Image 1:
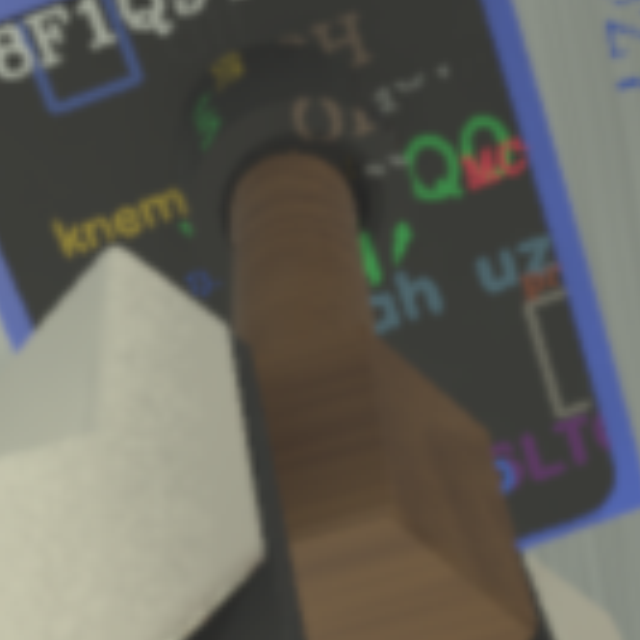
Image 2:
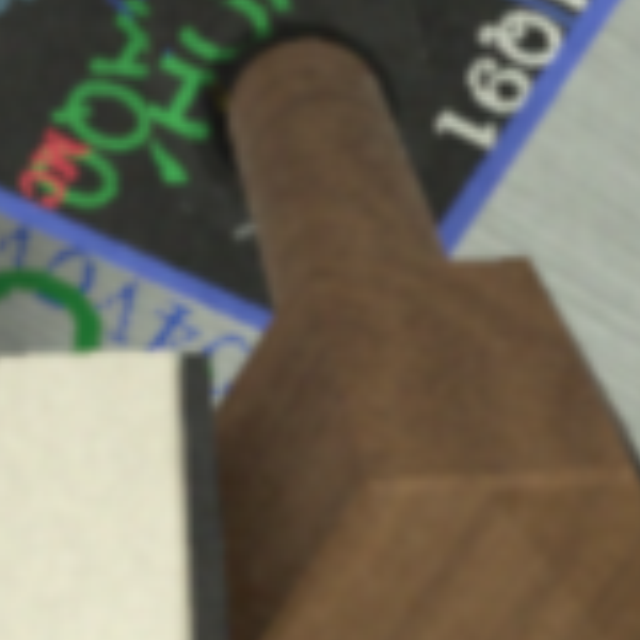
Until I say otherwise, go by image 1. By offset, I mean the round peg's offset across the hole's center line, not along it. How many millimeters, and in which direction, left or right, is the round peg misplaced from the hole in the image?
0.9 mm, left
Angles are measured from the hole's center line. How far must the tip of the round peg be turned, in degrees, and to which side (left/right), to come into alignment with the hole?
4.8 degrees, left
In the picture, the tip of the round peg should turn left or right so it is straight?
left
